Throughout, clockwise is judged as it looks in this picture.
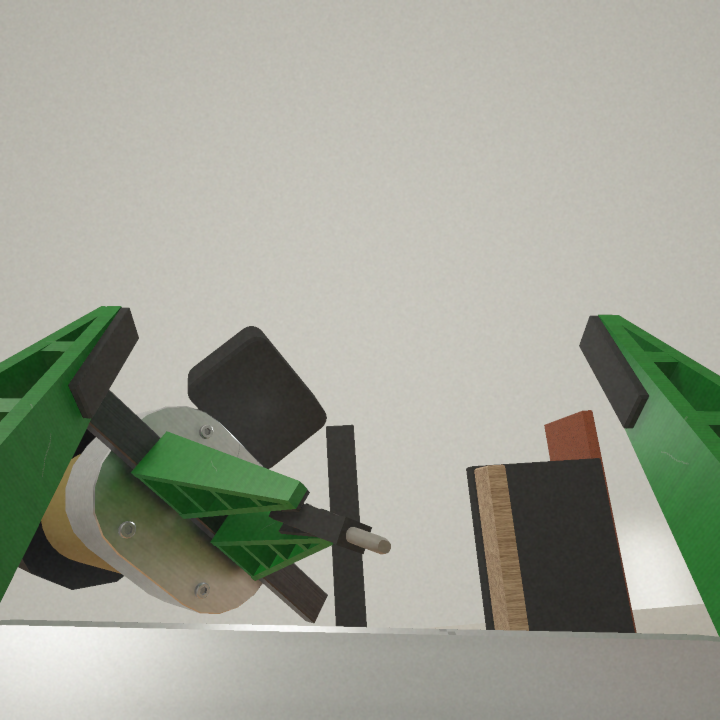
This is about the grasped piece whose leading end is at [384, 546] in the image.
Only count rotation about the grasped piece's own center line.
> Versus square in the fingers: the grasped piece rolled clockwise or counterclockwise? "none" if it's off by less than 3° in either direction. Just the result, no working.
counterclockwise

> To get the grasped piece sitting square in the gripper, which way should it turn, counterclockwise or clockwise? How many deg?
clockwise, 20°
